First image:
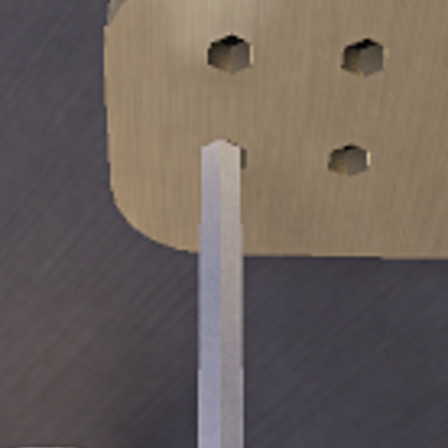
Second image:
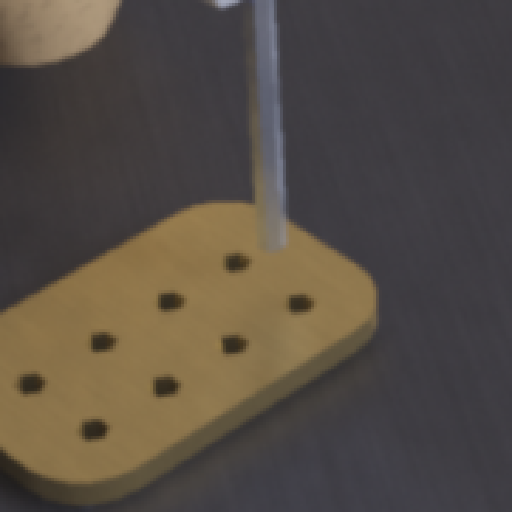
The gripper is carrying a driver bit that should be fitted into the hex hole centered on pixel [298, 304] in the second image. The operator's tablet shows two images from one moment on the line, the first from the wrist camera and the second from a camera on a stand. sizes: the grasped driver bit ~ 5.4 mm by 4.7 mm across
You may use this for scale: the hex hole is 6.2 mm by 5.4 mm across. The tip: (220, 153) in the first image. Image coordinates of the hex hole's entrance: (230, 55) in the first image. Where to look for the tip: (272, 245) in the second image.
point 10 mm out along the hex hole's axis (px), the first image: (230, 112)
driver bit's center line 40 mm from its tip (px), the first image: (220, 431)
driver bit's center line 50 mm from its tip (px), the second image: (259, 17)
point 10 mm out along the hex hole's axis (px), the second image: (298, 261)
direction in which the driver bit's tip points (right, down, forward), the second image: [0.00, 0.84, 0.55]
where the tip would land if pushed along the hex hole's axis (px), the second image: (272, 282)
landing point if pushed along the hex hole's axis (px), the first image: (221, 105)
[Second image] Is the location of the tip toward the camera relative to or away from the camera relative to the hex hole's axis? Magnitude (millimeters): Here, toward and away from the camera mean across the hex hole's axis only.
away, 6.5 mm
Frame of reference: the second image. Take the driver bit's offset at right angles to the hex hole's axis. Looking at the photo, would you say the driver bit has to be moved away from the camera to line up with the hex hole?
No
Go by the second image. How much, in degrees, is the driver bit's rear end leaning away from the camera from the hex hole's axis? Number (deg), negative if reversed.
+1.1
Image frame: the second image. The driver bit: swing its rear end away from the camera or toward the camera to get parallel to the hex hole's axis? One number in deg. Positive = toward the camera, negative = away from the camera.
+1.1
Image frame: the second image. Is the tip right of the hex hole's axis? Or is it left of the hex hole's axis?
left
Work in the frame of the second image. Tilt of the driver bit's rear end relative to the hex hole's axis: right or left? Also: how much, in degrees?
left, 1.5°
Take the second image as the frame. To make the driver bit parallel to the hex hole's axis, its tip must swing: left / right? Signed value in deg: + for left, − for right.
+1.5
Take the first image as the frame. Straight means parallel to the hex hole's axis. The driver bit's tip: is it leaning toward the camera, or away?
toward
